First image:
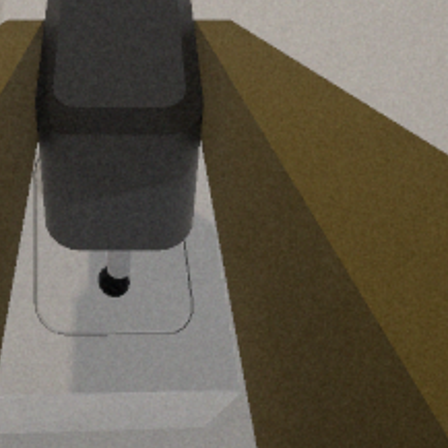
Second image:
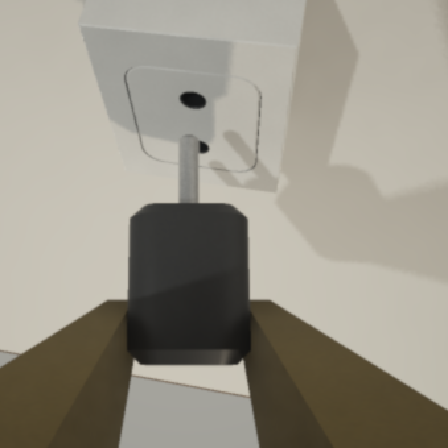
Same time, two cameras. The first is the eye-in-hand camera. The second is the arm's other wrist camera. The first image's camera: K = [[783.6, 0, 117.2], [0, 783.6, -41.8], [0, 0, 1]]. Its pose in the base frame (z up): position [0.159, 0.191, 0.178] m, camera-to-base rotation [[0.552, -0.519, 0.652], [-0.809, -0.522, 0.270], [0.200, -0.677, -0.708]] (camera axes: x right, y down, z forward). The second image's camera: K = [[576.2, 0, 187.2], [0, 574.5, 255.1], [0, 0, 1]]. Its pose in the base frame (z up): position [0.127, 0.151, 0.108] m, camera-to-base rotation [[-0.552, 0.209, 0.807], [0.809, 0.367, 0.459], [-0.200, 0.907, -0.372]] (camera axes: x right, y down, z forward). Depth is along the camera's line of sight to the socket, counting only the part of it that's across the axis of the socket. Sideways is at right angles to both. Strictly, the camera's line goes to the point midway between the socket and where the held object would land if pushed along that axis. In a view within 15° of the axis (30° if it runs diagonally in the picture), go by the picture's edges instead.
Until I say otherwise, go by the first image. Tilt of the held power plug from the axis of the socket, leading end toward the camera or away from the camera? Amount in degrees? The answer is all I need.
6° toward
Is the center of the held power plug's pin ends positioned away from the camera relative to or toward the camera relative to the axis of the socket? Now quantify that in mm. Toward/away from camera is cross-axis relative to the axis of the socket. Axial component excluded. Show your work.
The first image: leading end at (118,225), socket at (110,234)
The second image: leading end at (188,153), socket at (195,125)
Let g be the gap along the axis, d the offset away from the first image's camera, and s the offset to the right in the first image
s ≈ 0.7 mm
In the first image it looks 2.2 mm out along the axis: 0.45 g + 0.89 d = 2.2
In the second image it looks 6.8 mm out along the axis: 0.82 g + 0.54 d - 0.16 s = 6.8
Solving: g = 10.2 mm, d = -2.7 mm
So: 2.7 mm toward
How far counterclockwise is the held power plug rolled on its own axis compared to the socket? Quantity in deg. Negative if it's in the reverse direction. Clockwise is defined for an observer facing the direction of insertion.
-5
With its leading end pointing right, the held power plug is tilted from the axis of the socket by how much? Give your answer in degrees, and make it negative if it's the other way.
15
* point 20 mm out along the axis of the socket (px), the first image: (131,188)
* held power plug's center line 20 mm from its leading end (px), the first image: (119,155)
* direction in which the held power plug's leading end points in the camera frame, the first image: [0.00, 0.82, 0.58]
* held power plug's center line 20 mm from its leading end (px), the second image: (188,236)
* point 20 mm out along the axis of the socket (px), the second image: (178,195)
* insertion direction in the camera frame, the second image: [0.20, -0.91, 0.37]
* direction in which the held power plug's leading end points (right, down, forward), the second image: [0.00, -0.98, 0.19]
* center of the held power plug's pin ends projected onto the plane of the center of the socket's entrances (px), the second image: (197,118)
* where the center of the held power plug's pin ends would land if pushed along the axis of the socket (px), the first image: (108,246)
